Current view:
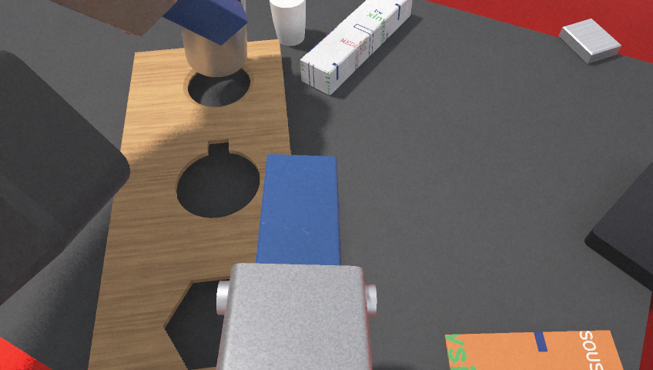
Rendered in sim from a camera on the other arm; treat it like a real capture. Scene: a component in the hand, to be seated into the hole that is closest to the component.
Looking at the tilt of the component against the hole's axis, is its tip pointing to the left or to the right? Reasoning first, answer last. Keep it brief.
Tip at [217, 56]
10 mm back along its center line: [215, 40]
If it were straight, that would be at [212, 37]
The difference has a component of 2.2 px to the right
At about 2.43 px/mm, that's 2.2 / 2.43 = 0.9 mm
Its tail end leans asin(0.9 / 10) = 5° that way, so its tip points to the left
=> left
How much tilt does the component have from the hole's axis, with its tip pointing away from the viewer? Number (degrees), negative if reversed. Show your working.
If it were straight, the component would be seen about 51° from end-on
It's seen about 41° from end-on
Its tail end leans 51 - 41 = 10° toward the viewer, so its tip points away from the viewer
=> 10
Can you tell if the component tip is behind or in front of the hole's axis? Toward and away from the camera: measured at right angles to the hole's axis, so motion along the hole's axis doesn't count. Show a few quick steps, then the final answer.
Tip at [217, 56], hole at [218, 82]
Gap along the axis ≈ 9.4 mm
Pushed straight in, it lands at [221, 72]
Its miss has a component of 8.9 px away from the viewer
Scale that way ≈ 1.54 px/mm
Offset = 8.9 / 1.54 = 5.8 mm
=> behind
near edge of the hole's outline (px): [223, 103]
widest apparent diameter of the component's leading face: 52 px
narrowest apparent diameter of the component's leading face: 39 px
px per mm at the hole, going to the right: 2.3
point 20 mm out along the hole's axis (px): [209, 46]
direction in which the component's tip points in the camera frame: [-0.11, 0.46, 0.88]
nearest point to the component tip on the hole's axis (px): [214, 66]
